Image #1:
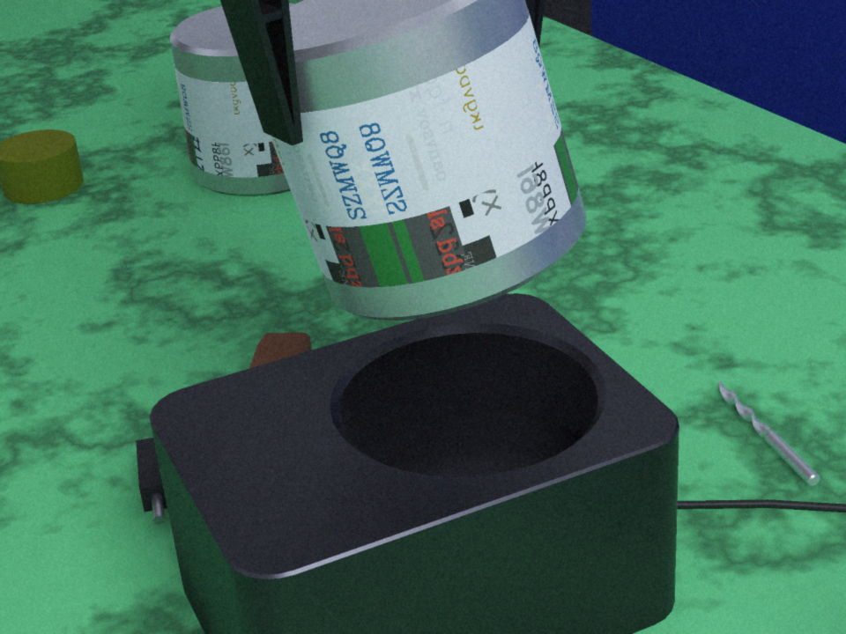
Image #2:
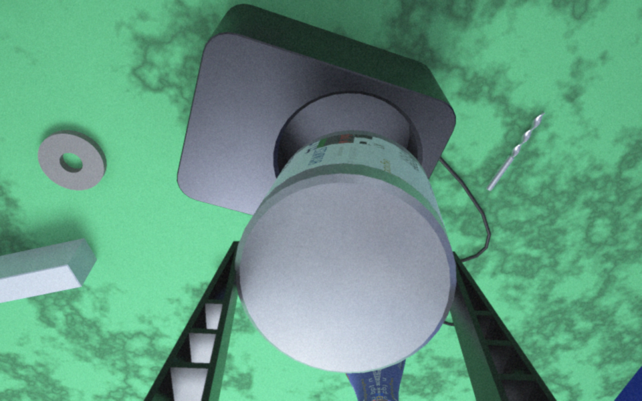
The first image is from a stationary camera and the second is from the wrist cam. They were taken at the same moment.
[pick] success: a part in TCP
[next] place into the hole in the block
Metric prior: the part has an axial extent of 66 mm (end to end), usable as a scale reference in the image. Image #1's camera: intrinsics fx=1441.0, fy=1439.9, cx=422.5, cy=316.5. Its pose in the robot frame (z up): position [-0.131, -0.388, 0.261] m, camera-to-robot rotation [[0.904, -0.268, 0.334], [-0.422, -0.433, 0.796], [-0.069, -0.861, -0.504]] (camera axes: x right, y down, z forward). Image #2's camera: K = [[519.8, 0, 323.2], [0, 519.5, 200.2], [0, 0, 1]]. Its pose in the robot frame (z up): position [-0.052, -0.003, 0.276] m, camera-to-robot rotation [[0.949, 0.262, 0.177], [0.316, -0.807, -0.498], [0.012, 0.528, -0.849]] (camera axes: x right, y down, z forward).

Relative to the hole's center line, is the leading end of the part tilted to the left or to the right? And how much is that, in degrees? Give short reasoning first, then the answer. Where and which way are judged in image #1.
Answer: Leading end at [458, 257]
50 mm back along its center line: [395, 65]
If it were straight, that would be at [446, 61]
The difference has a component of 51.5 px to the left
At about 4.41 px/mm, that's 51.5 / 4.41 = 11.7 mm
Its tail end leans asin(11.7 / 50) = 14° that way, so its leading end points to the right
=> right, 14 degrees

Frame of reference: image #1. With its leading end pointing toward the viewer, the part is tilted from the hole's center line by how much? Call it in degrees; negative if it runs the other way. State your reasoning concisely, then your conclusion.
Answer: If it were straight, the part would be seen about 62° from end-on
It's seen about 68° from end-on
Its tail end leans 68 - 62 = 6° away from the viewer, so its leading end points toward the viewer
=> 6
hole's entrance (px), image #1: [467, 393]
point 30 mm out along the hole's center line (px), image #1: [460, 292]
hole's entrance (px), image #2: [347, 162]
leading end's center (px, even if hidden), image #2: [352, 207]
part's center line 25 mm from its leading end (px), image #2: [349, 230]
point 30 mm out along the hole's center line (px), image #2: [351, 195]
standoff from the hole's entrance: 39.7 mm
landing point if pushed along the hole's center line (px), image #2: [347, 162]
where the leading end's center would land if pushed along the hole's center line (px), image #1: [467, 393]

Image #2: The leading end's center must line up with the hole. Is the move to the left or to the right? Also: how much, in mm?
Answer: 0.0 mm
